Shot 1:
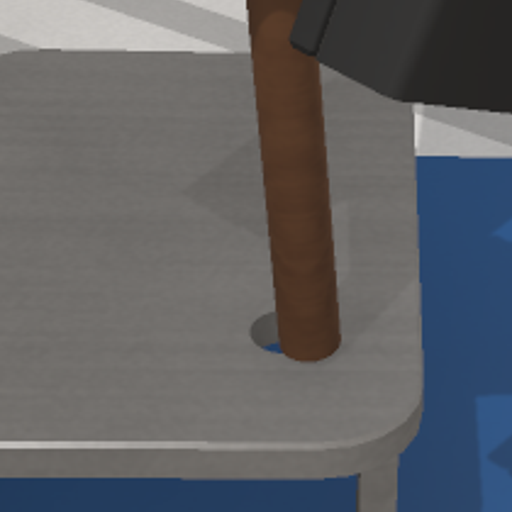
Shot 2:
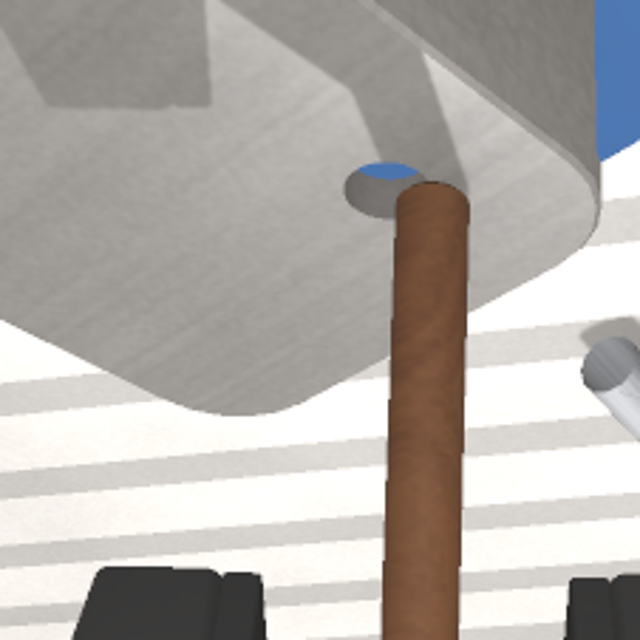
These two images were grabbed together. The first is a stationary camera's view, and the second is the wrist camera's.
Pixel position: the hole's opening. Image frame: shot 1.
[285, 331]
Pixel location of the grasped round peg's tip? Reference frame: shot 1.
[310, 345]
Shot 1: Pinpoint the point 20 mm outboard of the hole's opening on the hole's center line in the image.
[287, 126]
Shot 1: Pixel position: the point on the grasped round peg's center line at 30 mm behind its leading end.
[283, 41]
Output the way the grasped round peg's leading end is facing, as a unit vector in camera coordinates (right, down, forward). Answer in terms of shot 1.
[0.02, 0.84, 0.55]
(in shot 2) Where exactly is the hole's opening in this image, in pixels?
[387, 191]
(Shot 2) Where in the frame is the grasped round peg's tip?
[432, 198]
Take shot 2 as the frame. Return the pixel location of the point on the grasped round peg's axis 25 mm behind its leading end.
[422, 545]
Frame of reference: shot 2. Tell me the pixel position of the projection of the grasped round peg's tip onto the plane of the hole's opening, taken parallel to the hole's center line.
[433, 194]
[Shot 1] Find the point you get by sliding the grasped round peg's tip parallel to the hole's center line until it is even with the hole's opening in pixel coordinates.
[310, 349]
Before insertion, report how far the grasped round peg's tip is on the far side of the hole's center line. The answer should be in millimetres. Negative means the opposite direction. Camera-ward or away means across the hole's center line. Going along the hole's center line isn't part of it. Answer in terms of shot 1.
-2.4
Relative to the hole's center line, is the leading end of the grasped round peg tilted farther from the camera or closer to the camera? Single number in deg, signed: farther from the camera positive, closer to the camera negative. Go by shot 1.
+4
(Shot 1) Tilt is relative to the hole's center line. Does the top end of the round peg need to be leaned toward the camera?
No
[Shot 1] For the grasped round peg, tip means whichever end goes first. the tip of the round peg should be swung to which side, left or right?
left
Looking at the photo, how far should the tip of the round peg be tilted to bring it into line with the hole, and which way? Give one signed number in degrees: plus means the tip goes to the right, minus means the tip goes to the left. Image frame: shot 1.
-5°
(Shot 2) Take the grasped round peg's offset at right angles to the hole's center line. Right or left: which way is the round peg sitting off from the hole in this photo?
right
